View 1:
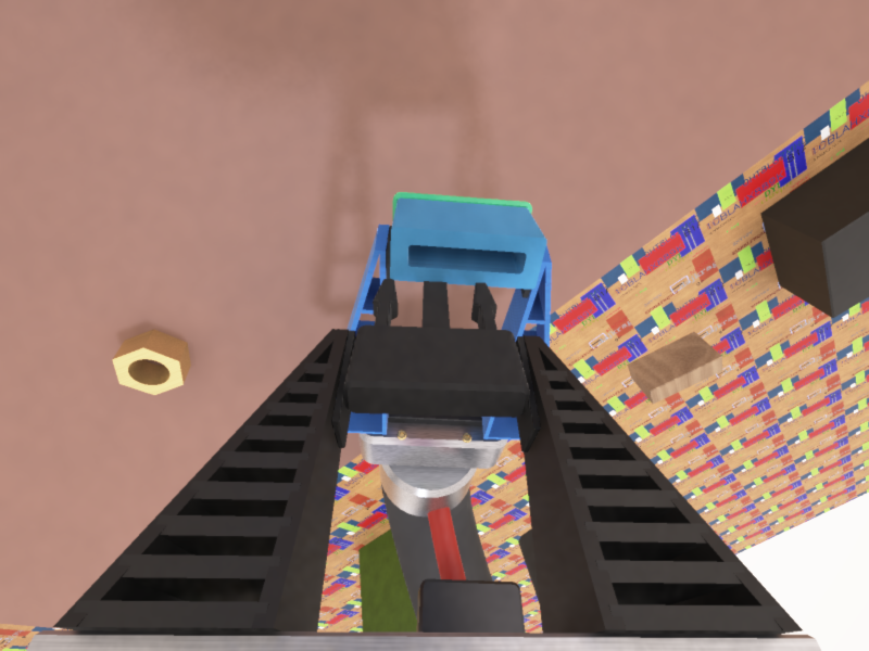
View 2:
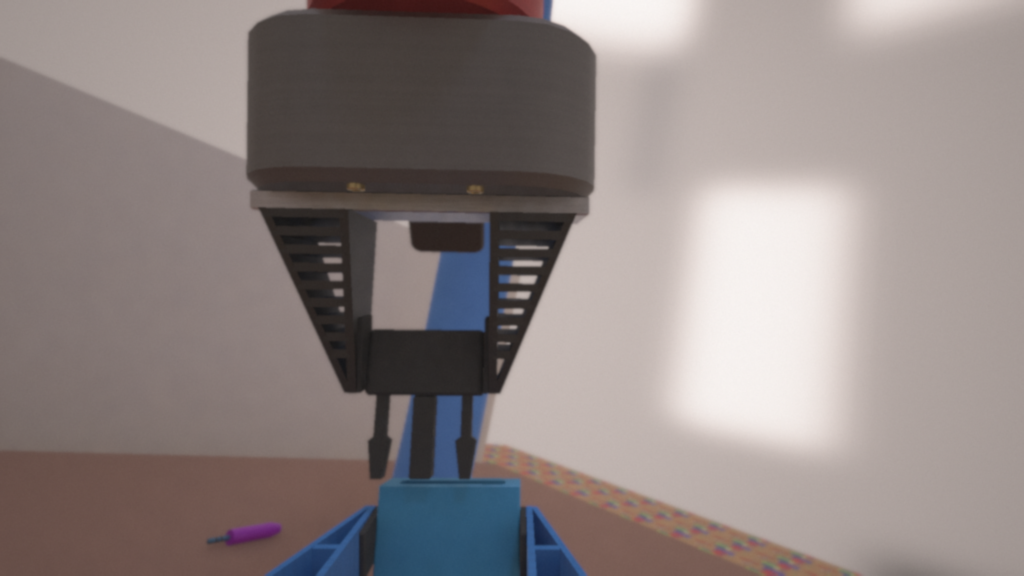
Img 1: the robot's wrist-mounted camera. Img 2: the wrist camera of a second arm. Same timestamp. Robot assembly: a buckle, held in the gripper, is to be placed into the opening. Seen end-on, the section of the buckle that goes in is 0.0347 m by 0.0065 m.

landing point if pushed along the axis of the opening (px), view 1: (434, 285)
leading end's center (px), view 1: (434, 290)

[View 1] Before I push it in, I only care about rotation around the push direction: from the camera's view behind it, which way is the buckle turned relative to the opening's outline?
Counterclockwise
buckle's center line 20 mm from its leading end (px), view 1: (435, 327)
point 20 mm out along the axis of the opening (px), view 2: (455, 420)
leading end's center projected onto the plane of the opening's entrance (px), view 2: (420, 487)

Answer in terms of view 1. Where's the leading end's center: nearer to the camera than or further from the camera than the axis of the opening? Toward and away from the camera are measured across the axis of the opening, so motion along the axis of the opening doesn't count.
further

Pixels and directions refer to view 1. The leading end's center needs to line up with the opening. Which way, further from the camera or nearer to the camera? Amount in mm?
nearer, 7.7 mm
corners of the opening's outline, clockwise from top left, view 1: (408, 244), (527, 252), (522, 274), (407, 266)
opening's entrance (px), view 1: (466, 259)
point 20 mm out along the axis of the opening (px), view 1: (472, 293)
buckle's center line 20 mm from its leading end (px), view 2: (424, 413)

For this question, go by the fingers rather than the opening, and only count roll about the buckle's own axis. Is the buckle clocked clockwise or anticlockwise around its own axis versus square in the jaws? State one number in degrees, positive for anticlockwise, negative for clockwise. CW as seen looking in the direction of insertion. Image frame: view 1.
0.0
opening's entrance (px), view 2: (453, 482)
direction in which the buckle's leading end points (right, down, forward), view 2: [-0.01, 0.97, -0.24]
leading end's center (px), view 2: (421, 478)
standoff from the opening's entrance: 2.8 mm
